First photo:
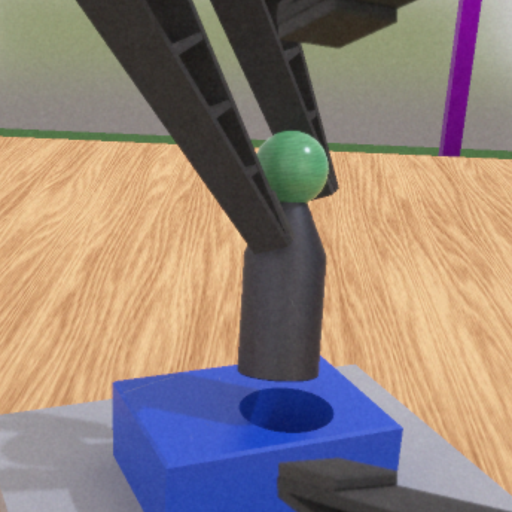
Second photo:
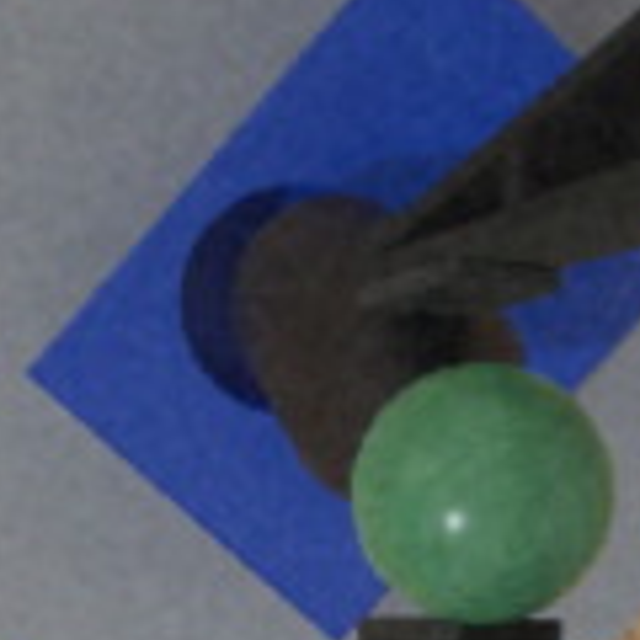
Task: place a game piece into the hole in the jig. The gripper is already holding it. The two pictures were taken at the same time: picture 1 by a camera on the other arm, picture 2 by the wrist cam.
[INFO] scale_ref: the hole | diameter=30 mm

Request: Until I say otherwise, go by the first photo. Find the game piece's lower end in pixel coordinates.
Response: (277, 373)

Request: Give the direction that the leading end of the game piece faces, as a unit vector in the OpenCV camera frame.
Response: [-0.05, 0.99, 0.14]

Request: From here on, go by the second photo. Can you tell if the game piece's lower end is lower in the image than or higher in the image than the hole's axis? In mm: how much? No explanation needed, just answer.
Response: 1.0 mm higher

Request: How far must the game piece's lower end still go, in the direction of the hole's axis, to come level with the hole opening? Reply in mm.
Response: 12.1 mm

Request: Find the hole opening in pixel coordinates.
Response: (294, 302)

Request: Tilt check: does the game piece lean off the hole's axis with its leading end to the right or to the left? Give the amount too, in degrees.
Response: 6° left

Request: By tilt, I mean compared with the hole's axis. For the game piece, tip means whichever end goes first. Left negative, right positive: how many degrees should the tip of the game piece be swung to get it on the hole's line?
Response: 6°

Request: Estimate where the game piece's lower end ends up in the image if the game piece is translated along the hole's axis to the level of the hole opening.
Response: (320, 294)

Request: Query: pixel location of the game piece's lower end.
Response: (331, 297)

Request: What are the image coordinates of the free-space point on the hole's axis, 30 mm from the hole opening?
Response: (319, 312)

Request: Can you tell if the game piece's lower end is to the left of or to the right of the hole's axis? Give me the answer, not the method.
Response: right

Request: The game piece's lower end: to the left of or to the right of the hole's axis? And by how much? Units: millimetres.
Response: 3.4 mm right

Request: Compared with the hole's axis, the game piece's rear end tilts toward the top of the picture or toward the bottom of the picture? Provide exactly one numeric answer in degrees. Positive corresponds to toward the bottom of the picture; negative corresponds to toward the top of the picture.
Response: 14

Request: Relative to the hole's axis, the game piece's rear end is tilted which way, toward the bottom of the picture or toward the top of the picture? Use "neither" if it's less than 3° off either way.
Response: down

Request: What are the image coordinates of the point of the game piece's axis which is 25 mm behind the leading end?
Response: (379, 360)

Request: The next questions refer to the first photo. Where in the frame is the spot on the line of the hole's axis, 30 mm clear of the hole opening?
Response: (292, 322)

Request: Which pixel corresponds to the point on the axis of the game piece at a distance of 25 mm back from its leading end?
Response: (282, 294)

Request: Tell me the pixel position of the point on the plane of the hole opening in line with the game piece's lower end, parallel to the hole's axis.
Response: (275, 407)

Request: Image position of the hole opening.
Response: (286, 409)

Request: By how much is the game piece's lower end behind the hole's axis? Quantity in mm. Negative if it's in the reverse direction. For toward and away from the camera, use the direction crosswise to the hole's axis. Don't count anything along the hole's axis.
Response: 0.3
